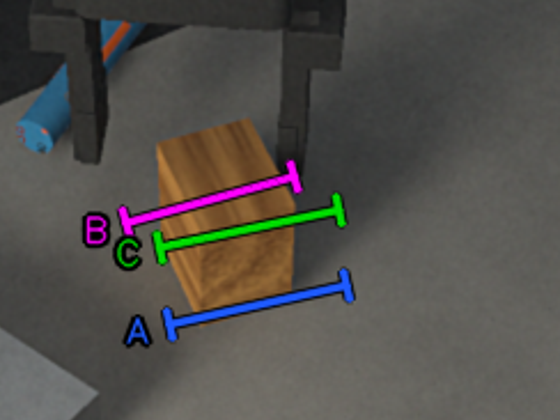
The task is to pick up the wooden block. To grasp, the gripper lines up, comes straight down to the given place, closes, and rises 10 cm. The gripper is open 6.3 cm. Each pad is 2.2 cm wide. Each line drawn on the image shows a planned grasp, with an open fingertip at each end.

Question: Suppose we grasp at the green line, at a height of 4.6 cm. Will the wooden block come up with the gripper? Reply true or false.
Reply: true
